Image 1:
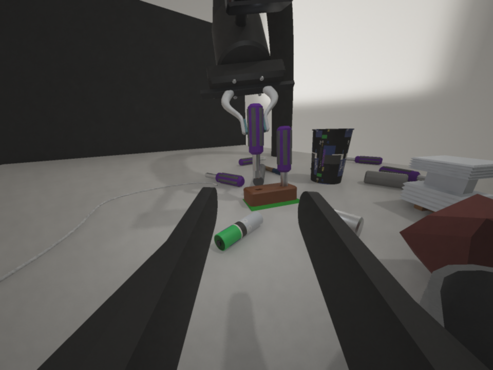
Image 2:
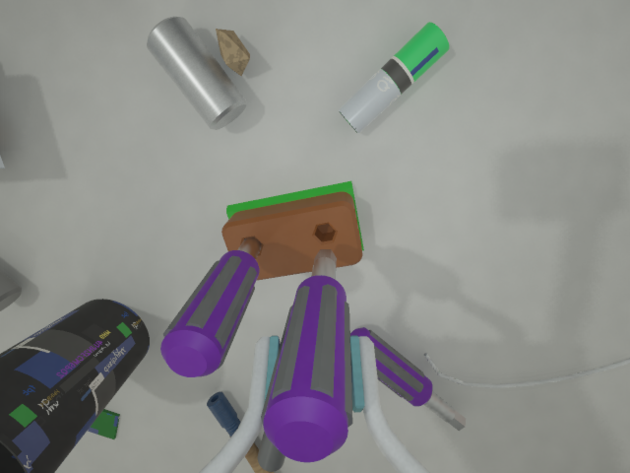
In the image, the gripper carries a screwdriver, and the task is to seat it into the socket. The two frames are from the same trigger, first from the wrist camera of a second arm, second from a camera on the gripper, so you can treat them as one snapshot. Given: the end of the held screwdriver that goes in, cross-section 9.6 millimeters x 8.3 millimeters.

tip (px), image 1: [256, 177]
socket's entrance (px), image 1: [258, 189]
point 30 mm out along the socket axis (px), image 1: [257, 165]
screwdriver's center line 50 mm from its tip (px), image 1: [255, 137]
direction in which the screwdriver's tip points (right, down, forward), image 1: [0.04, 0.96, 0.27]
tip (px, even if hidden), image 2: [325, 257]
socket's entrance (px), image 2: [324, 233]
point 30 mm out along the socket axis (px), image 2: [321, 264]
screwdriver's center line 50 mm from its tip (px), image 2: [317, 327]
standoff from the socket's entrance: 1.37 cm
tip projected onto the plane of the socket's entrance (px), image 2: [326, 244]
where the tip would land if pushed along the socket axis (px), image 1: [257, 188]
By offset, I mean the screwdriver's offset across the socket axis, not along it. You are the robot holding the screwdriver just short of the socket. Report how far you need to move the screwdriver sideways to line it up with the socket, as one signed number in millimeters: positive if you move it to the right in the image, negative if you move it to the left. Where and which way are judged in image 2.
-1.4 mm
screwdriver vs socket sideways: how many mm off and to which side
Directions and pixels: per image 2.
1.4 mm, right
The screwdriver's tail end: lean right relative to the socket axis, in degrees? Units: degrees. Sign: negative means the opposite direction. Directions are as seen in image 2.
-1
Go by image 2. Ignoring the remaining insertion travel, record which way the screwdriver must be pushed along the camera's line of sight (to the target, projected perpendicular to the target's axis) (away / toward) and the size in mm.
Toward, 5.3 mm
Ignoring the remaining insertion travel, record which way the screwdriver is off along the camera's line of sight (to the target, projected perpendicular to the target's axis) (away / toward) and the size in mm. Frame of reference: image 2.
Away, 5.3 mm
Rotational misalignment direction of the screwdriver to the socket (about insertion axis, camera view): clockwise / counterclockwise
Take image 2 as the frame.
clockwise
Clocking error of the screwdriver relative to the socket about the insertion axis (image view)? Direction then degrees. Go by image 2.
CW 13 deg
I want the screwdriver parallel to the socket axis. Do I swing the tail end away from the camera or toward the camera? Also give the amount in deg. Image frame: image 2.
away, 2°
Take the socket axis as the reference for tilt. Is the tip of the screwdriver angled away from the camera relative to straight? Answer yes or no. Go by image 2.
yes
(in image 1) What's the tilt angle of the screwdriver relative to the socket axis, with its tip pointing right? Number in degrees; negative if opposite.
-1
